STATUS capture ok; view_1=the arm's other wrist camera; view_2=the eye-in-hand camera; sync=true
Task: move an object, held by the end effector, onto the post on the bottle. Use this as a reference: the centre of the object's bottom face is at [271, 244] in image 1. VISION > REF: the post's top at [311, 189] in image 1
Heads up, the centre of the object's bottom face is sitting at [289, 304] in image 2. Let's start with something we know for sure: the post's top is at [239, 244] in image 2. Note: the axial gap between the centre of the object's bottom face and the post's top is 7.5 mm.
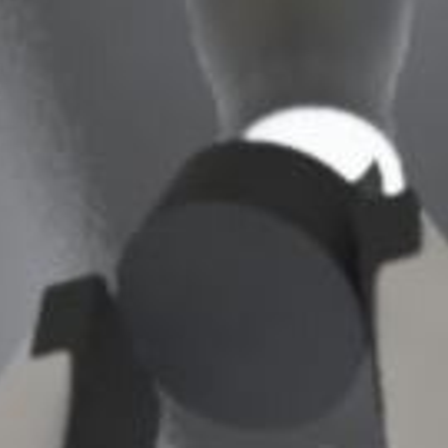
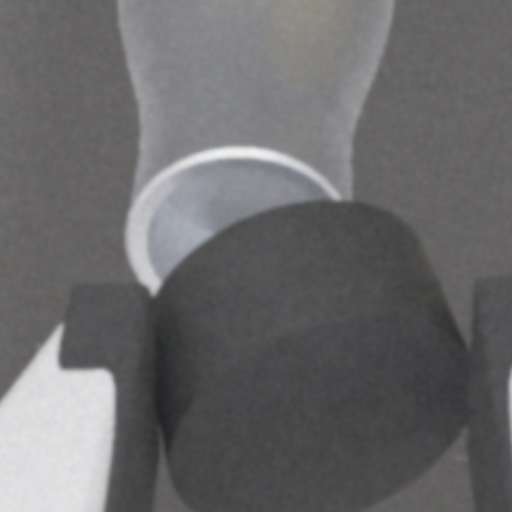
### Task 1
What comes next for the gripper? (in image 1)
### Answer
Swing the object's rear end 17° right and 4° to the far side, pivoting on its leading end. Move the object 4.4 mm right and 1.1 mm to the near side. Then slide it straight on.
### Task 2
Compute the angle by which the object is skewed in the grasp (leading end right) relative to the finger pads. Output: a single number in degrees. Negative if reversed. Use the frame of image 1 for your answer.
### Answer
15
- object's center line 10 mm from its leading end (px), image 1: [243, 304]
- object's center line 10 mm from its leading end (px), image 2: [319, 404]
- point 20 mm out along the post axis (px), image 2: [228, 420]
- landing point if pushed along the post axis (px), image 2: [290, 244]
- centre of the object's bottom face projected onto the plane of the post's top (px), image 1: [271, 199]
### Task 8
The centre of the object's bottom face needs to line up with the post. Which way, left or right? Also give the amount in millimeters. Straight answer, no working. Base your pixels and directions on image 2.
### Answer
left, 4.6 mm
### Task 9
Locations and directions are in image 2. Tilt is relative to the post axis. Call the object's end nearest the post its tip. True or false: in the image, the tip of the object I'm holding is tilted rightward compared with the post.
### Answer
False
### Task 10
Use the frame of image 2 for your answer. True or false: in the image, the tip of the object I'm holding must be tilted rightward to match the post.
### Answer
True
